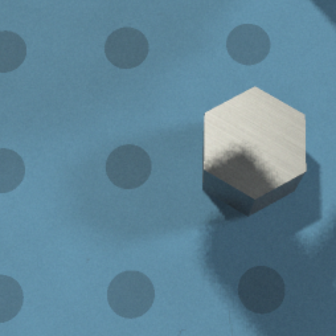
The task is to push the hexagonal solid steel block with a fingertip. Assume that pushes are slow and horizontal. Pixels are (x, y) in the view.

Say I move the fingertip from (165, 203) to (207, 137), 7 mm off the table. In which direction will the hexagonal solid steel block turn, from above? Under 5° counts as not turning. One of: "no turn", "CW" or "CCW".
CW
